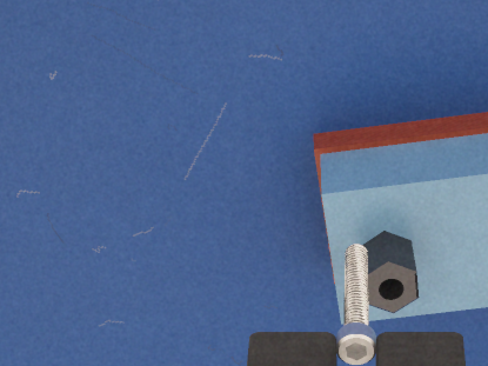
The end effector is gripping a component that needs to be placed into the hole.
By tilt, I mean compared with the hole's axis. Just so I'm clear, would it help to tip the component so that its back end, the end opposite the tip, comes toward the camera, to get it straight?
Yes
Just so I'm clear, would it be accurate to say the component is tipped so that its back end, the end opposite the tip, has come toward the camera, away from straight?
No
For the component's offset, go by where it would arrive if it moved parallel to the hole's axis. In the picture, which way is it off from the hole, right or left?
left
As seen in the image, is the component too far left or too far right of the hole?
Too far left
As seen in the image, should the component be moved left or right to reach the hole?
Right
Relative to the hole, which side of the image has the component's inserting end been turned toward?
Right
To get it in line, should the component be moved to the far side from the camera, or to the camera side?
To the far side from the camera, 21.2 mm.
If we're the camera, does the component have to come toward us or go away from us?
away from us
